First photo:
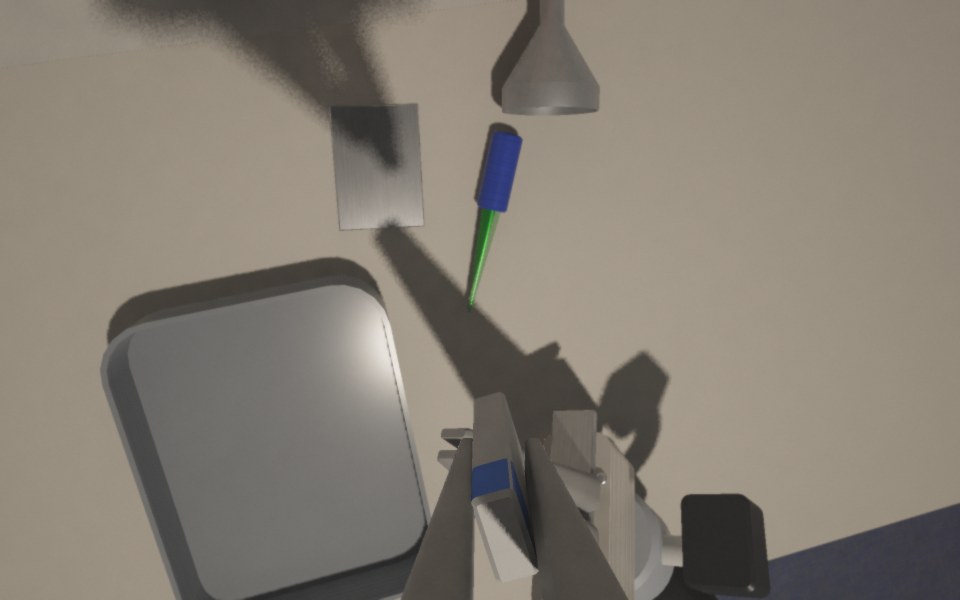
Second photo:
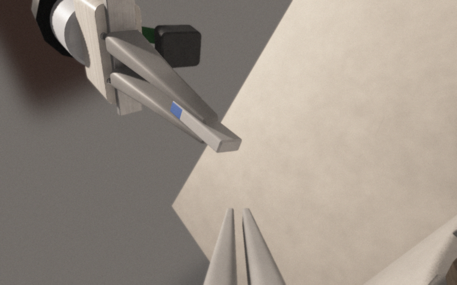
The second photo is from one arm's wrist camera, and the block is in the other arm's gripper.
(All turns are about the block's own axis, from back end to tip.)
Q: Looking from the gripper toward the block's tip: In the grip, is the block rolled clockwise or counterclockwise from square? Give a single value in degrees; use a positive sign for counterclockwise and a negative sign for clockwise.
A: 17

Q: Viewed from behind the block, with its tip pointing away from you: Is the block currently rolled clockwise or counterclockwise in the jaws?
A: counterclockwise

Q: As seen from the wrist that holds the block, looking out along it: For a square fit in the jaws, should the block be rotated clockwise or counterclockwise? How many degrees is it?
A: clockwise, 17°
